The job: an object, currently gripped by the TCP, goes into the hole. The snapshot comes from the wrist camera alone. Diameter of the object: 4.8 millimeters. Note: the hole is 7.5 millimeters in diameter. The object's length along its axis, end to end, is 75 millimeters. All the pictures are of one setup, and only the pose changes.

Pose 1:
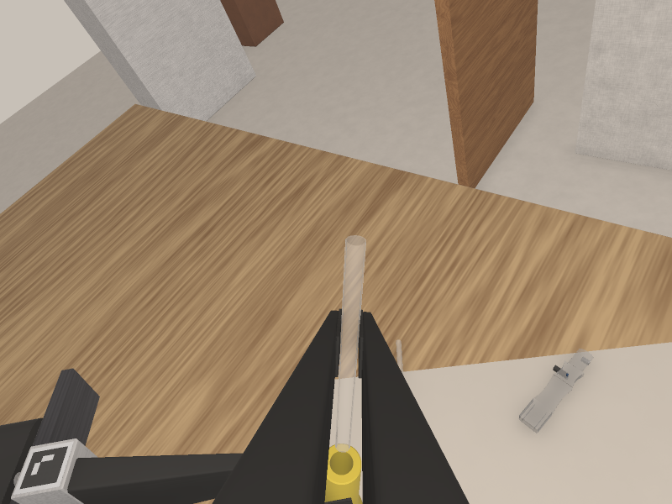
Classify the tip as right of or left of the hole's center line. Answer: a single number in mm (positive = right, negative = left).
0.3
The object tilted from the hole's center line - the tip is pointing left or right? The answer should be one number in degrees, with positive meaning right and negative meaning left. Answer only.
-1

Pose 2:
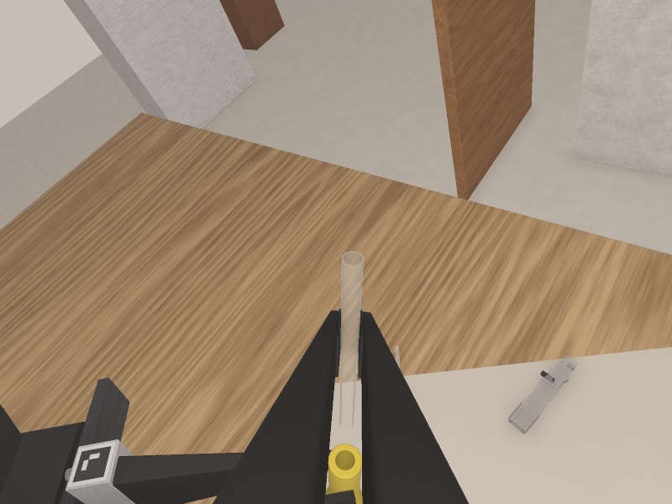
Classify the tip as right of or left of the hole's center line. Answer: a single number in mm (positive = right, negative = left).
0.0
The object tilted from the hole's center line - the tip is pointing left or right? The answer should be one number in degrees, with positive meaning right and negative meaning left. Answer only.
0
